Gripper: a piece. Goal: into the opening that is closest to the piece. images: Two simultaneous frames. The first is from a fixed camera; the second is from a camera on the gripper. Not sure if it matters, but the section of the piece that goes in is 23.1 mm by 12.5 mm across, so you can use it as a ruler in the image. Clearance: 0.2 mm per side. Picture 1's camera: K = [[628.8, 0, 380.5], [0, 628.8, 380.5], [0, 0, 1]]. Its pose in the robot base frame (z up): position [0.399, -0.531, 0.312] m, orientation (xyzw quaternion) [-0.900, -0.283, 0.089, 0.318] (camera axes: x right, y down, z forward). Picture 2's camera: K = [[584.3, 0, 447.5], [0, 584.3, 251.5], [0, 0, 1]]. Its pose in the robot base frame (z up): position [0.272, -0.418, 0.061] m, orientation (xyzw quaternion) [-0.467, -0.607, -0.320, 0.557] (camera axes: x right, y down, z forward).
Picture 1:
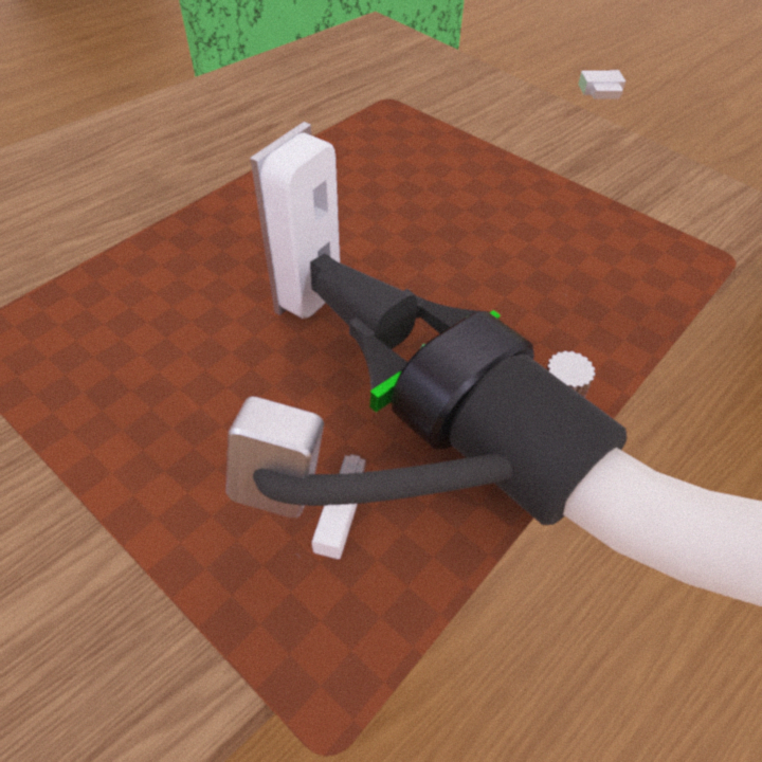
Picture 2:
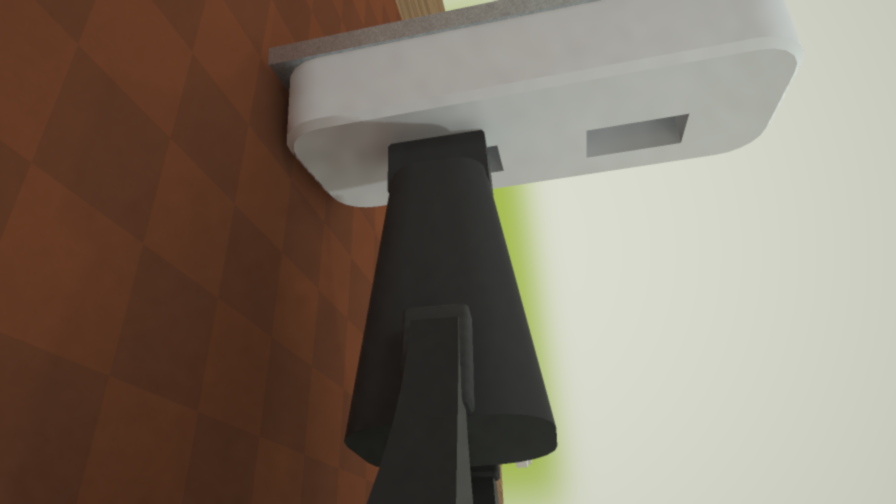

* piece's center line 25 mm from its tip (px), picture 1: (344, 289)

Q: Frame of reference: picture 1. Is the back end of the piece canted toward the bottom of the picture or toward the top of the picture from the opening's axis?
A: down

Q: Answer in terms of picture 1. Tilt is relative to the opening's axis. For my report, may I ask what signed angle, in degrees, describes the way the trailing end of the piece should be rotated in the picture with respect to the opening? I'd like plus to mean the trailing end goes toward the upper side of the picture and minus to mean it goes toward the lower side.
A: +6°
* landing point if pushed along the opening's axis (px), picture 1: (315, 270)
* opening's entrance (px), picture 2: (455, 165)
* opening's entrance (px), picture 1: (324, 260)
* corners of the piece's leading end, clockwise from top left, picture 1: (309, 261), (323, 253), (325, 280), (311, 288)
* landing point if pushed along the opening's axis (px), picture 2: (440, 148)
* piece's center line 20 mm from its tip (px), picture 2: (443, 219)

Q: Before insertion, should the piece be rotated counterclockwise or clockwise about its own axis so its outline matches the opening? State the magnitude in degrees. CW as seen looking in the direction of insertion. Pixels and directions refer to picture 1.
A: 3° counterclockwise
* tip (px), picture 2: (440, 153)
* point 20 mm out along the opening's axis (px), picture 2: (460, 236)

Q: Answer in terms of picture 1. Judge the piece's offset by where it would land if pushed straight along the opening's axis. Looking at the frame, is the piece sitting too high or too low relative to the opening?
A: Too low

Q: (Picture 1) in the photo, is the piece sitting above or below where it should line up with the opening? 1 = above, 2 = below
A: 2

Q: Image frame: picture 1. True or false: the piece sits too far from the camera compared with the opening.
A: False

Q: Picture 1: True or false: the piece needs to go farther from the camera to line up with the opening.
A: True
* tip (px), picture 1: (317, 271)

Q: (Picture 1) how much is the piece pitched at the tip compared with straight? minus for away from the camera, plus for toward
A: -8°

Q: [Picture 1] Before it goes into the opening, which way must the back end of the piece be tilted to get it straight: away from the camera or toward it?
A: The back end must be tilted 8° away from the camera.

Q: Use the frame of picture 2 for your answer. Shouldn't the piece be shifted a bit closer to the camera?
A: No

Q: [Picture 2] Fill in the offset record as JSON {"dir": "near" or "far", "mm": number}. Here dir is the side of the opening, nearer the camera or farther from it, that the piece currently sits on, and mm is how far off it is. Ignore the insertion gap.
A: {"dir": "near", "mm": 8.8}
